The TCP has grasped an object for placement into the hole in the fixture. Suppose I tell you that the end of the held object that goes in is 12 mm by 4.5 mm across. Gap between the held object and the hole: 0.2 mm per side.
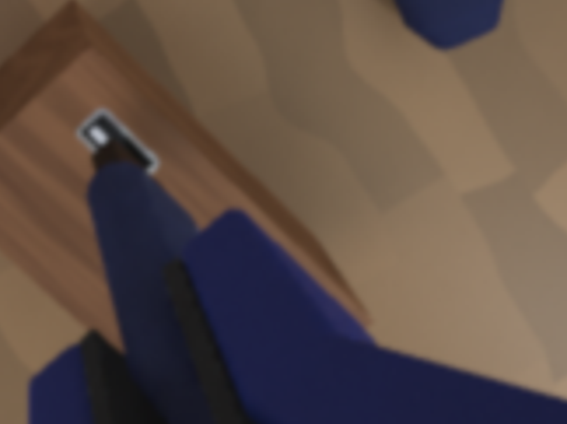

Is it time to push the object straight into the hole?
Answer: Yes. It's lined up and straight, so guide it straight in.
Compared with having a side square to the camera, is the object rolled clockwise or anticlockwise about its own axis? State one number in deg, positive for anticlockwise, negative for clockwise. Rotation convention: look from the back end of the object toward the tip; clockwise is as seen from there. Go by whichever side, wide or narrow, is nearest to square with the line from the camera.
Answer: +25.2
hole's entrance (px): (117, 147)
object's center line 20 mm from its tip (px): (153, 243)
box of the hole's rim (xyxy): [79, 112, 155, 183]
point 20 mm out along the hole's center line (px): (140, 212)
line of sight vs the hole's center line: 26.9°
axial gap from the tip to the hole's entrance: 7.9 mm
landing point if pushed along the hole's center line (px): (119, 148)
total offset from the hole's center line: 0.2 mm
